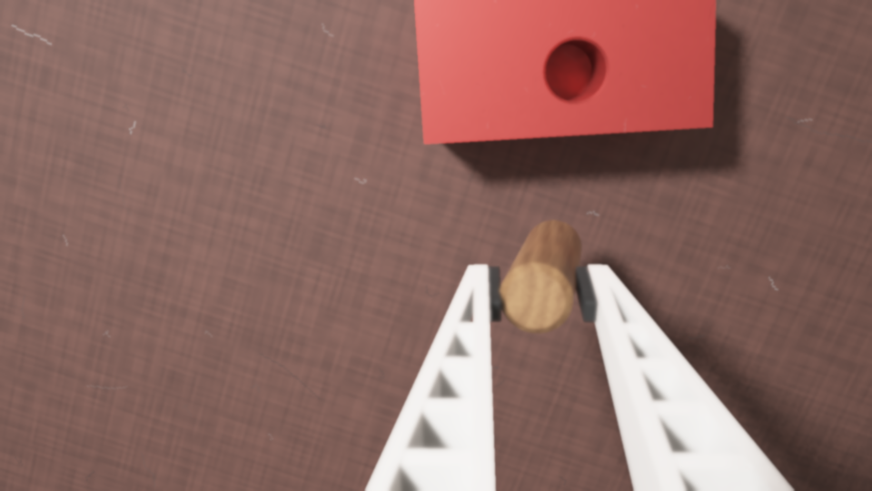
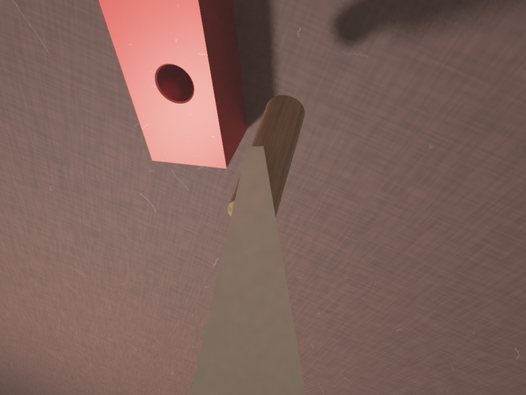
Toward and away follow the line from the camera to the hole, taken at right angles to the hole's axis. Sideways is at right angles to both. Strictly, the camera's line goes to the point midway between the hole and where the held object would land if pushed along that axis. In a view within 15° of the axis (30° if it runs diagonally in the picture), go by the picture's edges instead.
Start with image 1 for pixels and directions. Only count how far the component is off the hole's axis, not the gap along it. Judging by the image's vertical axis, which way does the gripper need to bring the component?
Up

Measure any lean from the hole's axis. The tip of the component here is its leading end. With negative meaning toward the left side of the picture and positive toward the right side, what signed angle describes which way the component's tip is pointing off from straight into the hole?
+10°

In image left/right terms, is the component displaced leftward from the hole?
Yes

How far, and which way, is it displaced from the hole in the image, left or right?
3.8 mm left
